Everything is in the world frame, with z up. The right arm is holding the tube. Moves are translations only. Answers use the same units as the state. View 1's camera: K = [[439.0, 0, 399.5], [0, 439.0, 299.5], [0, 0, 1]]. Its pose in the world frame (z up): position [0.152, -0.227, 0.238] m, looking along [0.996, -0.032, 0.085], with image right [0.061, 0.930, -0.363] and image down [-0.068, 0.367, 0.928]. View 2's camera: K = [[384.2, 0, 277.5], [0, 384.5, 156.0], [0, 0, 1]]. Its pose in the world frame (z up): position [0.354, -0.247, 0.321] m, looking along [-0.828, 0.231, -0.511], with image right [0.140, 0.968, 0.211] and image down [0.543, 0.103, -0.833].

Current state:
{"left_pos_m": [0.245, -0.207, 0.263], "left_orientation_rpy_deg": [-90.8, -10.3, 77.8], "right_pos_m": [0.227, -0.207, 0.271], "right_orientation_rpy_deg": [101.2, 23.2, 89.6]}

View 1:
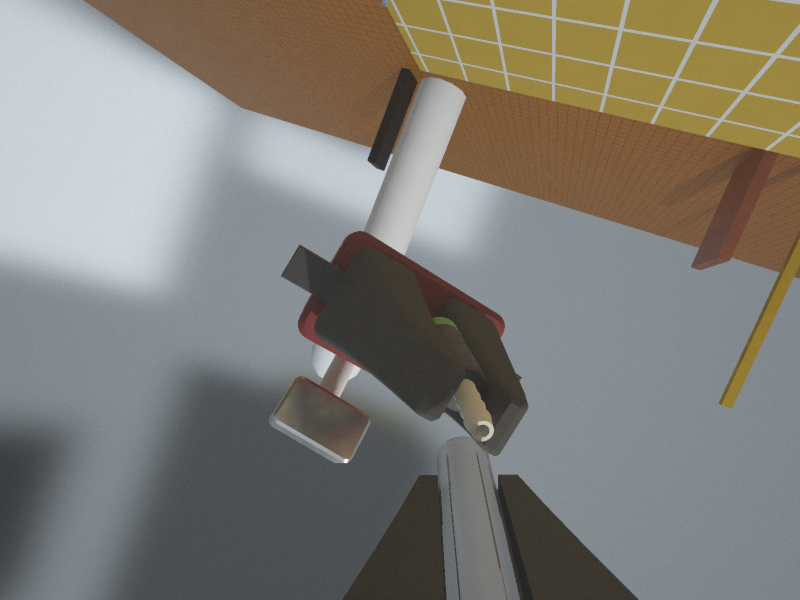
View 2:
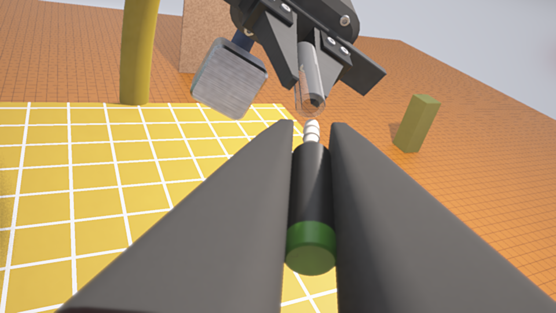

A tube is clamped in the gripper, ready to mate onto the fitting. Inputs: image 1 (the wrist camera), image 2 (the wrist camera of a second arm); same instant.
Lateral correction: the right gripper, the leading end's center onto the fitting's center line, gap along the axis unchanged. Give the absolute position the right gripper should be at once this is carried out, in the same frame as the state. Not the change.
[0.227, -0.205, 0.265]
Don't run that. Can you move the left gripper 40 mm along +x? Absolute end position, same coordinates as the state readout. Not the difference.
[0.285, -0.207, 0.263]
